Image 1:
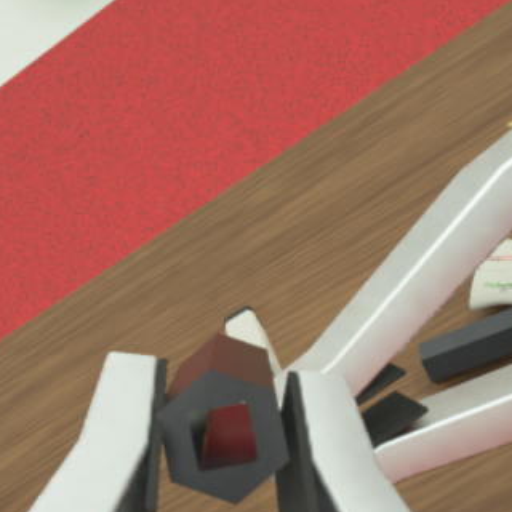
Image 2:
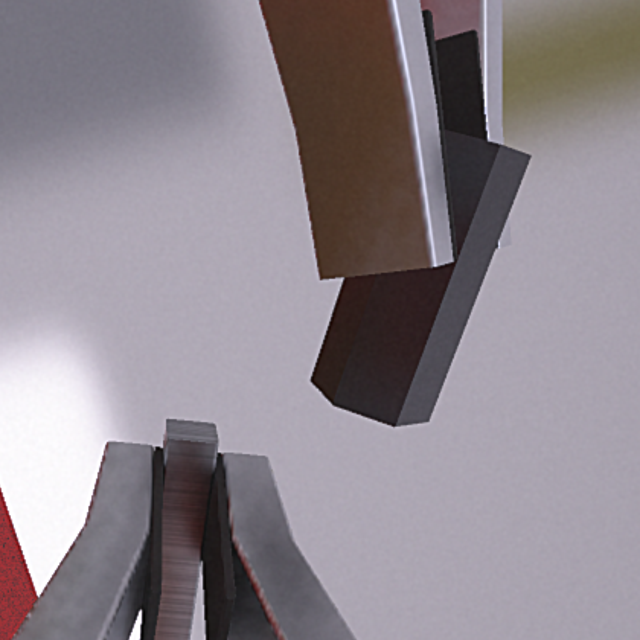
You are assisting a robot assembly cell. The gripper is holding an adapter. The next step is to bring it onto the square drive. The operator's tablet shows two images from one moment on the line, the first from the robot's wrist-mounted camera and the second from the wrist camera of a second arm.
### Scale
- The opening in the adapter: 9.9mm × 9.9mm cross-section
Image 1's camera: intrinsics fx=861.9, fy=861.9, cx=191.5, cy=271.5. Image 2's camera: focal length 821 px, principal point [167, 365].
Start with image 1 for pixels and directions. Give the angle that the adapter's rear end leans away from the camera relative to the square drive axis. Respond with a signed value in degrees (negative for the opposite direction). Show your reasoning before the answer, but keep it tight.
If it were straight, the adapter would be seen about 17° from end-on
It's seen about 10° from end-on
Its rear end leans 17 - 10 = 7° toward the camera, so its leading end points away from the camera
Answer: -7

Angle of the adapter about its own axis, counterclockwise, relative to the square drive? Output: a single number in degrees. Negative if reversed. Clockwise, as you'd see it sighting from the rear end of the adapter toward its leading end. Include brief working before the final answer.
Across its leading end, its midline runs from [184, 391] to [272, 374]
Matched to the square drive, that would run from [189, 405] to [266, 359]
So it's rolled about 20° clockwise
Answer: -20

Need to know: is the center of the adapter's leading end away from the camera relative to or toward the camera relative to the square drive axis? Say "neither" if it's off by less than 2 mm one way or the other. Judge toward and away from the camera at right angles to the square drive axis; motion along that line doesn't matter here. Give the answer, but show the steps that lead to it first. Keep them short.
Image 1: leading end at [228, 382], square drive at [297, 482]
Image 2: leading end at [367, 402], square drive at [191, 430]
Let g be the gap along the axis, d the offset away from image 1's camera, and s the offset to the right in image 1
s ≈ -8.8 mm
In image 1 it looks -24.3 mm out along the axis: 0.42 g + 0.91 d + 0.05 s = -24.3
In image 2 it looks 9.5 mm out along the axis: 0.92 g + 0.06 d - 0.38 s = 9.5
Solving: g = 8.7 mm, d = -30.2 mm
Answer: toward

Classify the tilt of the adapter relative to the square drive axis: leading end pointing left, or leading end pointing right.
right
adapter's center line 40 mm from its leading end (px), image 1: [224, 424]
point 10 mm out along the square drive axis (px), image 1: [303, 500]
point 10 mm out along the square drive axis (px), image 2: [198, 379]
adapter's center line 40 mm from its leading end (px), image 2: [444, 188]
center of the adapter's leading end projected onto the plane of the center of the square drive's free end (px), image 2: [358, 446]
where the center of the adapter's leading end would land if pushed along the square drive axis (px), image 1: [225, 371]

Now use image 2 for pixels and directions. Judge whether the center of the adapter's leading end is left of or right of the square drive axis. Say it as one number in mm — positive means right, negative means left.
30.8

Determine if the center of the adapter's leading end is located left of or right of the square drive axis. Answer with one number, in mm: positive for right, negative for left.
30.8

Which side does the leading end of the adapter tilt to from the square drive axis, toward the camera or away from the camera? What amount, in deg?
toward, 2 degrees

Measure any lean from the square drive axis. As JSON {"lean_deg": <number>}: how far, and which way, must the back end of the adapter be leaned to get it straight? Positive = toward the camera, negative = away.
{"lean_deg": 2}
